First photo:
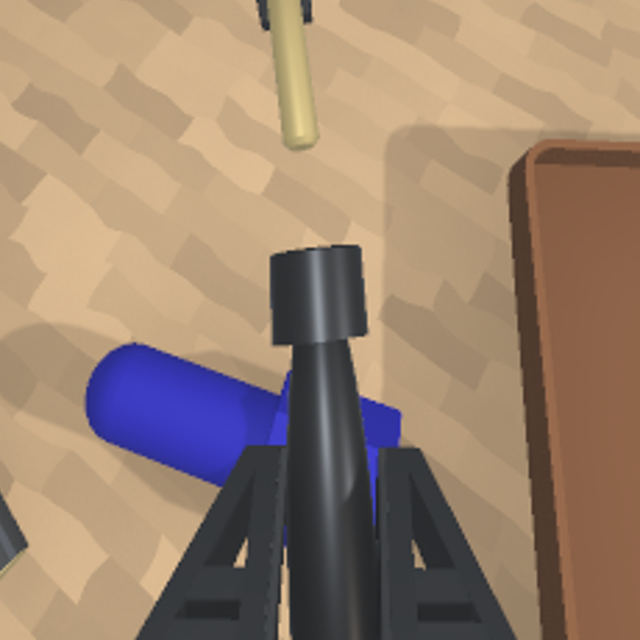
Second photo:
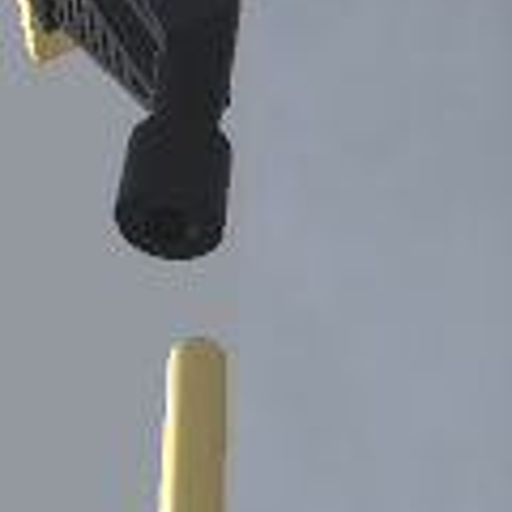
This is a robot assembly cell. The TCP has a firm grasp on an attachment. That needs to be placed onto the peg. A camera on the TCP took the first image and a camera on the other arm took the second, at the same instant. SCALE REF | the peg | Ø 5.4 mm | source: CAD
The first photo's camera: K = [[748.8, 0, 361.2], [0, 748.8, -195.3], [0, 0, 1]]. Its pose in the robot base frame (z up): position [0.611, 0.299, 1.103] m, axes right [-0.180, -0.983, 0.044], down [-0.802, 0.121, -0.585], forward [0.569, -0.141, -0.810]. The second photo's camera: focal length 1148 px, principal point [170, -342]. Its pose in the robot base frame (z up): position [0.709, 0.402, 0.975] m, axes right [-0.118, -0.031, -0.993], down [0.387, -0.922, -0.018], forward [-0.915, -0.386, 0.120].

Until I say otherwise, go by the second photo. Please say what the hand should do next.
Tilt the attachment's tail end 4.2° to the left and 5.0° further from the camera, pivoting on its leading end. Move the attachment 3.8 mm to the right. Then push it straight on.
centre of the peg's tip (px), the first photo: [302, 147]
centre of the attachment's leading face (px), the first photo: [315, 250]
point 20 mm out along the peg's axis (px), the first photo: [322, 308]
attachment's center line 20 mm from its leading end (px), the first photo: [326, 449]
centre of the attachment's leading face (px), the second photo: [168, 225]
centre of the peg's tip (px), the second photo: [198, 349]
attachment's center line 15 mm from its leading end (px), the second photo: [186, 112]
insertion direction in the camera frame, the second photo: [-0.06, 0.39, -0.92]
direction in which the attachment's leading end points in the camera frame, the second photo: [-0.14, 0.46, -0.88]
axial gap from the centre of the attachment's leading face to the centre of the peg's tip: 13.9 mm
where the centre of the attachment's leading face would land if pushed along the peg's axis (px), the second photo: [158, 347]
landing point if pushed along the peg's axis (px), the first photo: [301, 140]
